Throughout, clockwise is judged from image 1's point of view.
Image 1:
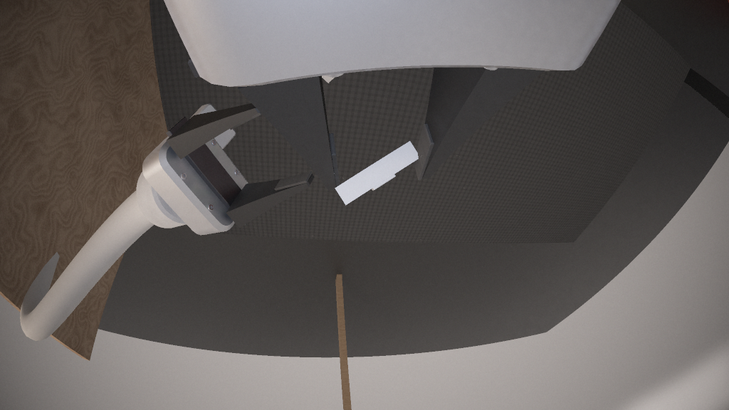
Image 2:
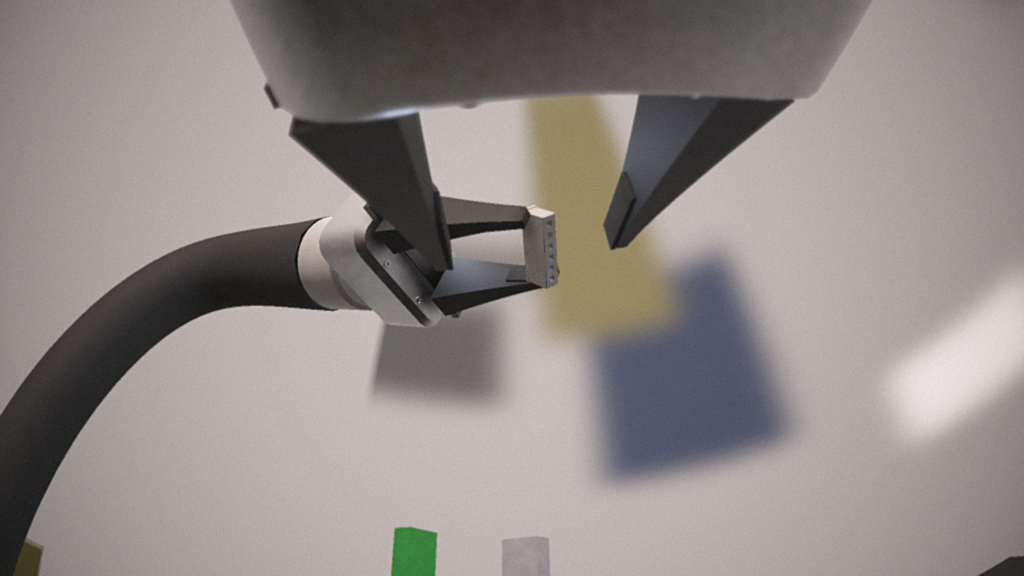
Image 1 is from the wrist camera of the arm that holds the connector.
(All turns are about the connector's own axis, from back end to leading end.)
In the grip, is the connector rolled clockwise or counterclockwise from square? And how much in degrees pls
25 degrees counterclockwise
